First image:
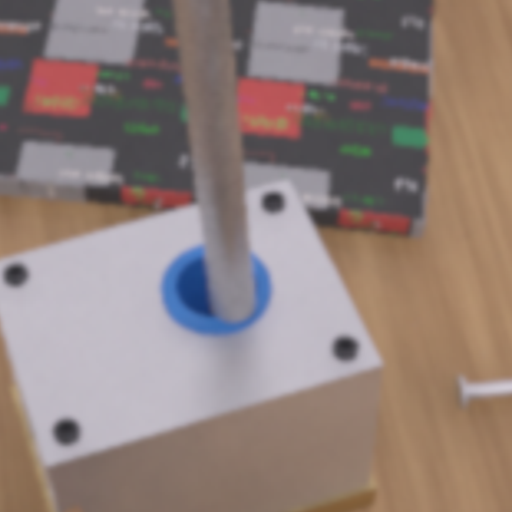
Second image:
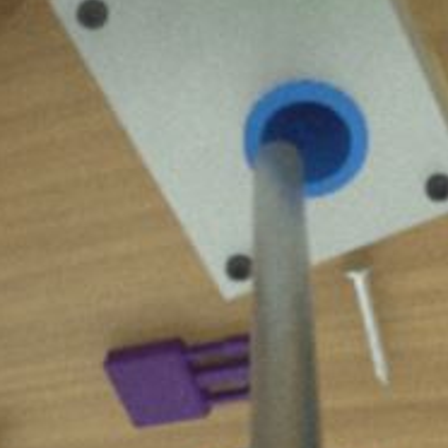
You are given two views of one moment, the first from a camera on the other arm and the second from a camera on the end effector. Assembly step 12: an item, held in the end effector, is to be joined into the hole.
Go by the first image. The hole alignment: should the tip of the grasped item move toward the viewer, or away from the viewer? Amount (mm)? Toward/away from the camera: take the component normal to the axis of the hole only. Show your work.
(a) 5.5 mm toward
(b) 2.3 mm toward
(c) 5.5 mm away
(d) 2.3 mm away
The first image: tip at x=233, y=304, hole at x=216, y=284
The second image: tip at x=277, y=164, hole at x=305, y=142
Let g be the gap along the axis, d the offset away from the first image's camera, and s the offset to the right in the first image
s ≈ 3.2 mm
In the first image it looks -4.0 mm out along the axis: 0.63 g + 0.78 d - 0.01 s = -4.0
In the second image it looks -5.0 mm across the axis (right is positive): 0.99 d + 0.13 s = -5.0
Solving: g = 0.5 mm, d = -5.5 mm
Answer: c
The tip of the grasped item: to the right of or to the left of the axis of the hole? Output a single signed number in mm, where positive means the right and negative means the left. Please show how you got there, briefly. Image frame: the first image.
Tip at x=233, y=304, hole at x=216, y=284
Gap along the axis ≈ 0.4 mm
Pushed straight in, it lands at x=233, y=306
Its miss has a component of 16.3 px to the right
Scale that way ≈ 5.16 px/mm
Offset = 16.3 / 5.16 = 3.2 mm
Answer: 3.2
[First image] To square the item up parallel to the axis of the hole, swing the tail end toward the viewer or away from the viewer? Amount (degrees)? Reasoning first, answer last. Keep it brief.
Tip at x=233, y=304
50 mm back along its center line: x=212, y=113
If it were straight, that would be at x=225, y=119
The difference has a component of 6.9 px away from the viewer
At about 4.21 px/mm, that's 6.9 / 4.21 = 1.6 mm
Its tail end leans asin(1.6 / 50) = 2° that way, so its tip points toward the viewer
Answer: Toward, 2°
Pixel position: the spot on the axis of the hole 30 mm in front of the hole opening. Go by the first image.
x=210, y=180
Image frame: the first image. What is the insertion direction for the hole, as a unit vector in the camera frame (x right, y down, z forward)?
[0.04, 0.57, 0.82]
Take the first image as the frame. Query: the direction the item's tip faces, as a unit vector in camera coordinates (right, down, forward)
[0.08, 0.59, 0.80]
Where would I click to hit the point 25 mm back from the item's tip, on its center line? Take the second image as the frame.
x=279, y=226
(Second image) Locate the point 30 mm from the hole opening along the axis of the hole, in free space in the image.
x=307, y=225
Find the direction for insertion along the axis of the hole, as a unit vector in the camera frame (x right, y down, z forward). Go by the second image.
[0.03, -0.61, 0.79]
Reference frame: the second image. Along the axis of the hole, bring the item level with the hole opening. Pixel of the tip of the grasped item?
x=277, y=163
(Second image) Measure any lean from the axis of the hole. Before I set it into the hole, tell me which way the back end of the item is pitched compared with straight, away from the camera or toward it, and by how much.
Toward the camera by 3°
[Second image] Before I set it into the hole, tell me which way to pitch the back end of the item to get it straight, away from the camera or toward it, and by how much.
Away from the camera by 3°
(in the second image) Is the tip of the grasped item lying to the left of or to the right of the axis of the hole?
Left
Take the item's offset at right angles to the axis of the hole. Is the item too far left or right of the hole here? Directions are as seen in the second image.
left
